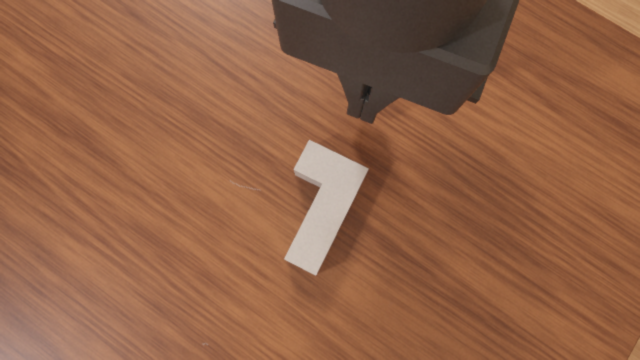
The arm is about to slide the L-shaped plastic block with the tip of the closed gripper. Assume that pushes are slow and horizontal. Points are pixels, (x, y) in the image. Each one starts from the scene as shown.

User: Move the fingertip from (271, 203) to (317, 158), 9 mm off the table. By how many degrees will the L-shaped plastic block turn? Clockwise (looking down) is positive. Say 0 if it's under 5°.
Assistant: 31

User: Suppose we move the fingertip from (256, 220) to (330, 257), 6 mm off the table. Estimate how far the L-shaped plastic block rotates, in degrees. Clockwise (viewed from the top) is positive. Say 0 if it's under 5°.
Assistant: -42

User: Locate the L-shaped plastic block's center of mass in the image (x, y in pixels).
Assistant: (324, 203)

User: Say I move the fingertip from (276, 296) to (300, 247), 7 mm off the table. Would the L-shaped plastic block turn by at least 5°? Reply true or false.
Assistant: false
